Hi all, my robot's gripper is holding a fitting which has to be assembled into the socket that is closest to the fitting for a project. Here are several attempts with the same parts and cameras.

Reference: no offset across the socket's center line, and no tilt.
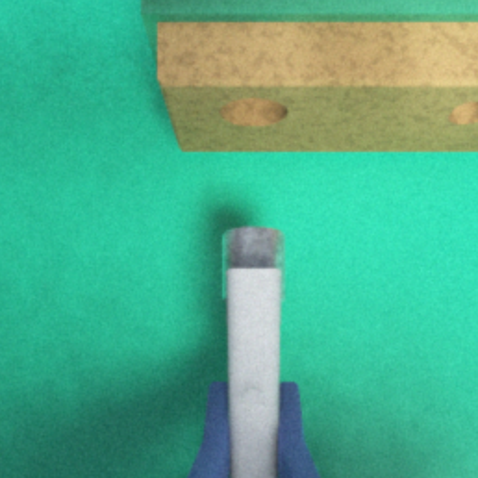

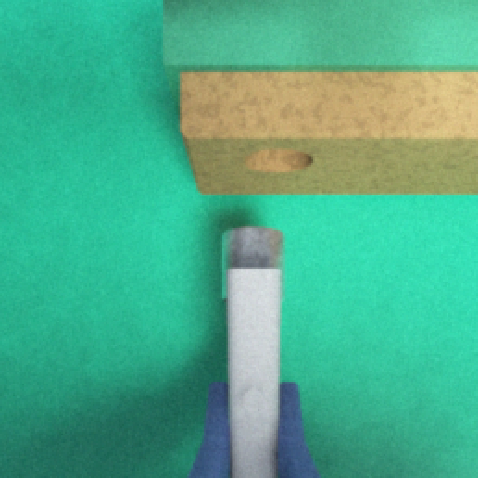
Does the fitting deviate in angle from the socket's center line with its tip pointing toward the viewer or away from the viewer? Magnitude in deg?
0°
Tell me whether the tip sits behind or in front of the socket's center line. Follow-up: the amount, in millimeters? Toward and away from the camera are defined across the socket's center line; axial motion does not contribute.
4 mm behind
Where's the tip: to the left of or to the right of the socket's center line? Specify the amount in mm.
4 mm left
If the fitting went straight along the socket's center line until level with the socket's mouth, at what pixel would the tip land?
(253, 168)
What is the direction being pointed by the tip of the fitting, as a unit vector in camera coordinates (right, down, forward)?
[0.00, -1.00, -0.01]
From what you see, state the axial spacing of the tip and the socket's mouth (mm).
11
